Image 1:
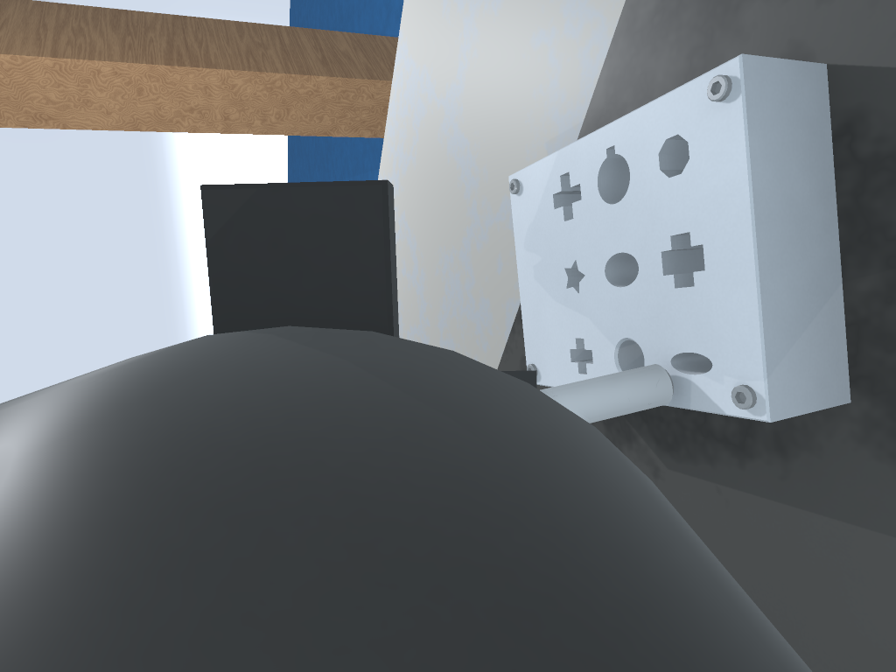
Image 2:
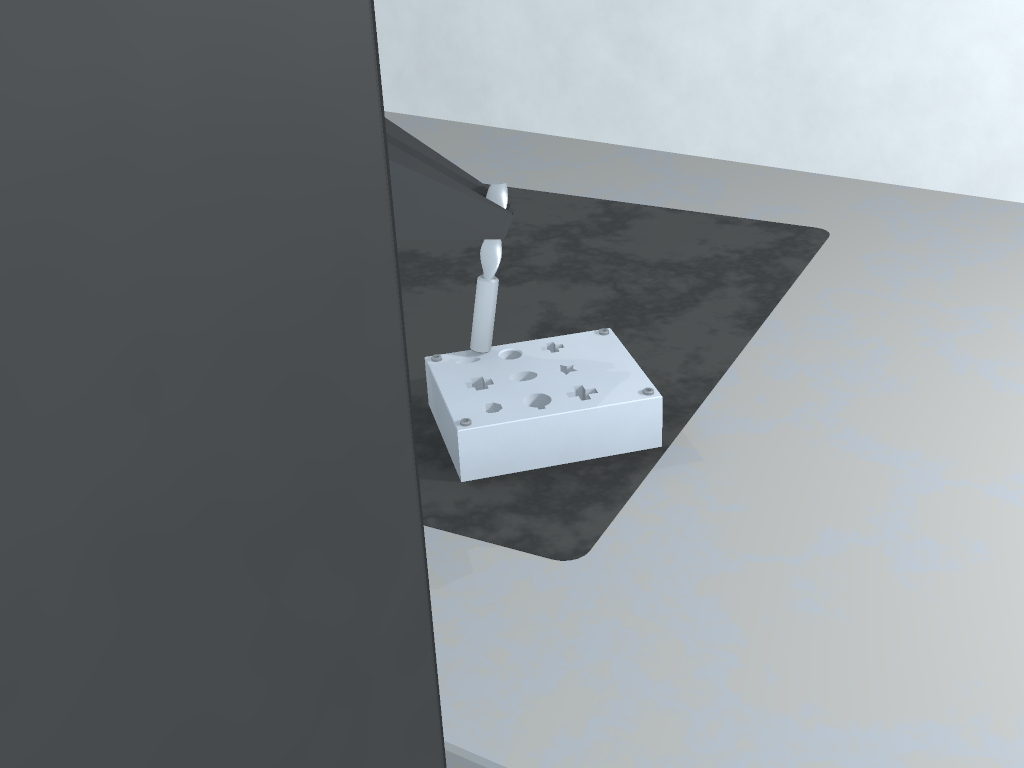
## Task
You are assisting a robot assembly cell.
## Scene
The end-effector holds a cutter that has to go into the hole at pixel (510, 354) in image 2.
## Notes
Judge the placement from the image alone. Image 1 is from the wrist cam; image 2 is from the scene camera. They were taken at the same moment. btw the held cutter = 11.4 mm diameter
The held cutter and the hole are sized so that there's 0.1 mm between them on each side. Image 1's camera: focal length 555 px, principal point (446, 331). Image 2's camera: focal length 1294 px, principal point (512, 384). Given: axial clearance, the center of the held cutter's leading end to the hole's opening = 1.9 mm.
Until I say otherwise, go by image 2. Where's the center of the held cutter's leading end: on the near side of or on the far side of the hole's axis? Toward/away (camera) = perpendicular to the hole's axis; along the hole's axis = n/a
Far side
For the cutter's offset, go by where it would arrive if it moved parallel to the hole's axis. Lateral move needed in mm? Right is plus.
16 mm
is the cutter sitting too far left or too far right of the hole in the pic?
too far left
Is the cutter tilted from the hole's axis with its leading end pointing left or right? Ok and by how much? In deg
Left, 9°
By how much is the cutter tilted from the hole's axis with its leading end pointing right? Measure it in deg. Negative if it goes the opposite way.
-9
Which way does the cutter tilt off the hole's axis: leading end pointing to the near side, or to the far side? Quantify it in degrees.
Near side, 7°
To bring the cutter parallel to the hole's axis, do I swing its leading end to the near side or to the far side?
Far side
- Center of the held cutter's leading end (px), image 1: (663, 383)
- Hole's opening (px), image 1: (628, 359)
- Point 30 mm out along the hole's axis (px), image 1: (544, 373)
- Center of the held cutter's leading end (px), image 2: (480, 350)
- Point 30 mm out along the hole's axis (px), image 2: (507, 303)
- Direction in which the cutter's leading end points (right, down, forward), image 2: [-0.11, 0.93, 0.36]
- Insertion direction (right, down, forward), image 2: [0.05, 0.88, 0.47]
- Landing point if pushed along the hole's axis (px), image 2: (480, 353)
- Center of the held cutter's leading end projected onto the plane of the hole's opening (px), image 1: (668, 382)
